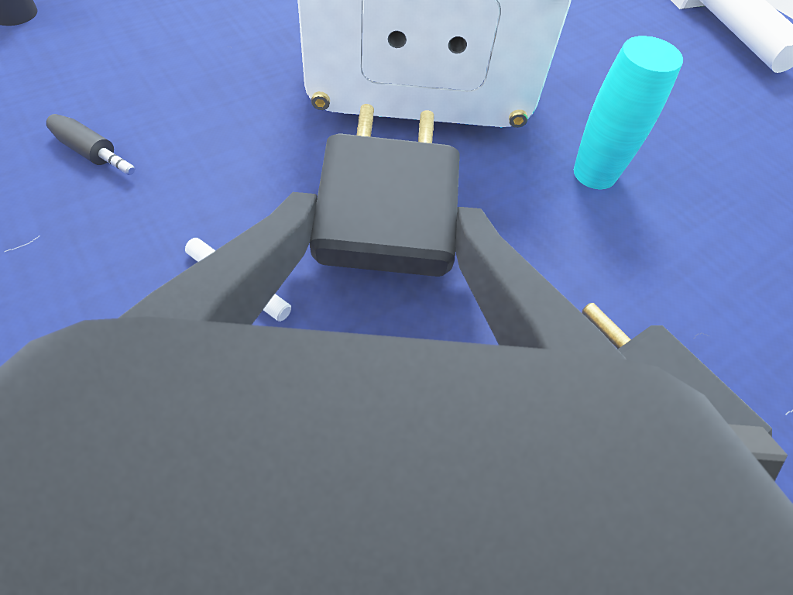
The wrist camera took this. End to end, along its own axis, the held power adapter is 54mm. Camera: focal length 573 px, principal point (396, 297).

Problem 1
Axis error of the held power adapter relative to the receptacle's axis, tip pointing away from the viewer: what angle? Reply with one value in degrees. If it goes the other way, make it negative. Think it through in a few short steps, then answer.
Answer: Tip at (397, 110)
50 mm back along its center line: (382, 248)
If it were straight, that would be at (387, 232)
The difference has a component of 18.8 px away from the viewer
At about 2.33 px/mm, that's 18.8 / 2.33 = 8.1 mm
Its rear end leans asin(8.1 / 50) = 9° that way, so its tip points toward the viewer
Answer: -9
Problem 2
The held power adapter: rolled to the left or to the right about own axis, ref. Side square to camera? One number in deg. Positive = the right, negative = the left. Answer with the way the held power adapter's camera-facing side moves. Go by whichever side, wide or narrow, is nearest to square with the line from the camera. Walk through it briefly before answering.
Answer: Across its tip, its midline runs from (360, 106) to (433, 114)
Square to the camera, that would run from (360, 106) to (433, 115)
So it's rolled about 1° to the left
Answer: -1
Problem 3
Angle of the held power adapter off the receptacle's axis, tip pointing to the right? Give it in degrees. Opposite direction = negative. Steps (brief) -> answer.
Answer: Tip at (397, 110)
50 mm back along its center line: (382, 248)
If it were straight, that would be at (387, 232)
The difference has a component of 4.3 px to the left
At about 3.66 px/mm, that's 4.3 / 3.66 = 1.2 mm
Its rear end leans asin(1.2 / 50) = 1° that way, so its tip points to the right
Answer: 1
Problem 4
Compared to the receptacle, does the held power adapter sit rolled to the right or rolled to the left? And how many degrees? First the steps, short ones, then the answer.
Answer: Across its tip, its midline runs from (360, 106) to (433, 114)
Matched to the receptacle, that would run from (360, 107) to (433, 114)
So it's rolled about 0°
Answer: 0 deg
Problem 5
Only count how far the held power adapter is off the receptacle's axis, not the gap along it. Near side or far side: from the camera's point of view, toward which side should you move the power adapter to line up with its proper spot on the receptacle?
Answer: Near side
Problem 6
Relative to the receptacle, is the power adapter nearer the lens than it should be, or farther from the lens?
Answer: Farther
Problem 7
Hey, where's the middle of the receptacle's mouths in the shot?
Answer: (427, 42)
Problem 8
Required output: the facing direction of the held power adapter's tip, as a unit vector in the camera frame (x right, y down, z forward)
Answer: [0.08, -0.91, 0.41]
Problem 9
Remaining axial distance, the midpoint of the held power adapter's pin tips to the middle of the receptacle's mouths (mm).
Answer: 16.9 mm
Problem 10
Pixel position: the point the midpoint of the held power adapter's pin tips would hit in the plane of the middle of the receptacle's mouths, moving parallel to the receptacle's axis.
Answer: (400, 77)
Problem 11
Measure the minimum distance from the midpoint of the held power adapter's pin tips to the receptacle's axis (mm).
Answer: 15.5
